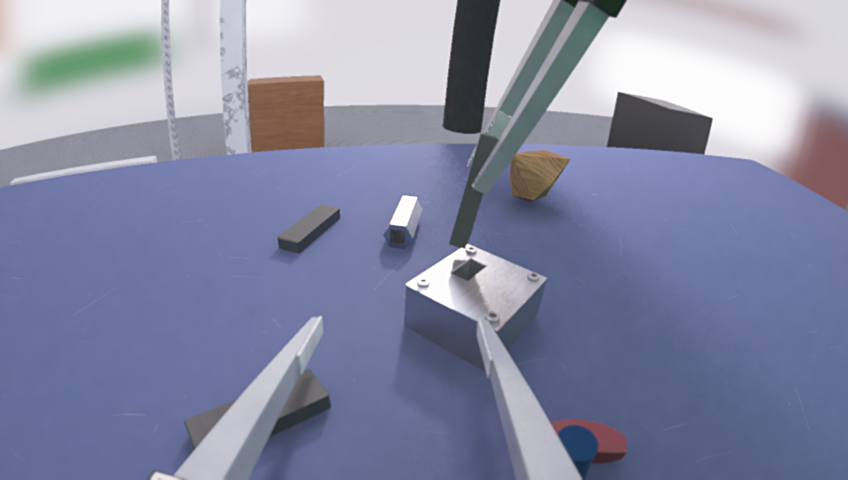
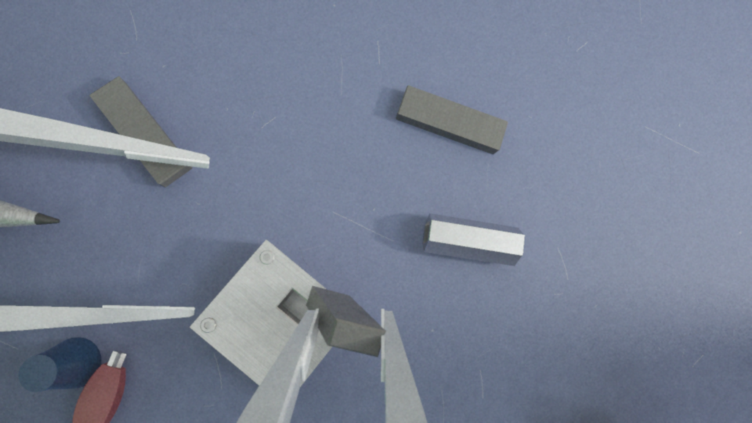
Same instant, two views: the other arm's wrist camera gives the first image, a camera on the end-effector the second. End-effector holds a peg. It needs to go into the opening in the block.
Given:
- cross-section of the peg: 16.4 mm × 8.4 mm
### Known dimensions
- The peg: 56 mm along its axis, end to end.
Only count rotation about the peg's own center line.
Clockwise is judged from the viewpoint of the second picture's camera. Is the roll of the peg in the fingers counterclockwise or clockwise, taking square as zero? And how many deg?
Clockwise, 17.3°
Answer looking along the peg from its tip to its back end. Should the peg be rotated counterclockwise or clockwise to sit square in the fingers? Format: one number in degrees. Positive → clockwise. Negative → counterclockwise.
17.3
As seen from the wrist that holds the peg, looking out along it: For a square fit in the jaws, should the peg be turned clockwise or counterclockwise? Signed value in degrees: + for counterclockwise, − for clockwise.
17.3
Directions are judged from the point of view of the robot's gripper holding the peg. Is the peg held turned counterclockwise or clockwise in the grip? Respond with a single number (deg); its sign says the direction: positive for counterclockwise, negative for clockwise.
-17.3
